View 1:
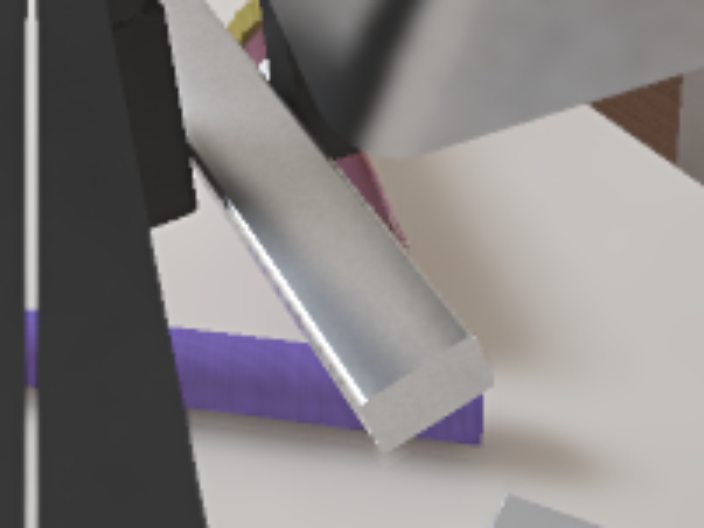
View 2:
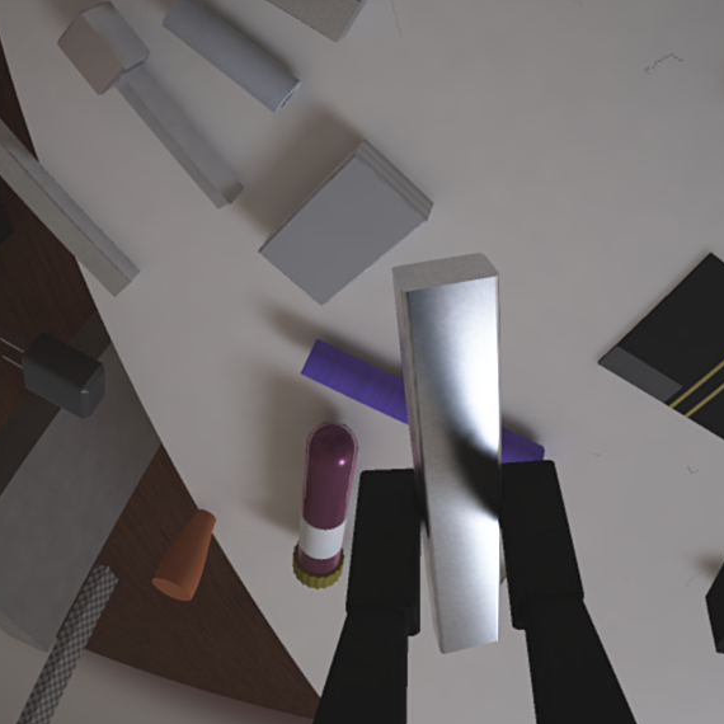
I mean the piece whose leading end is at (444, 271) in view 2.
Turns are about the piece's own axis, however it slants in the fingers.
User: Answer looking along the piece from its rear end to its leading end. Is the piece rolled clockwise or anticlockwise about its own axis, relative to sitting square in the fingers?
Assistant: Clockwise
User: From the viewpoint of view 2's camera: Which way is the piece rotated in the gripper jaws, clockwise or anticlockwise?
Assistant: Anticlockwise
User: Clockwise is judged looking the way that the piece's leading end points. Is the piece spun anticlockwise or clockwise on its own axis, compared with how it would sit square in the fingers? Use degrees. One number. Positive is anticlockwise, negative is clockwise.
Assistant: -13
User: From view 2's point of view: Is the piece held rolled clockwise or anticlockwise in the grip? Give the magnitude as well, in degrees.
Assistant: Anticlockwise, 13 deg
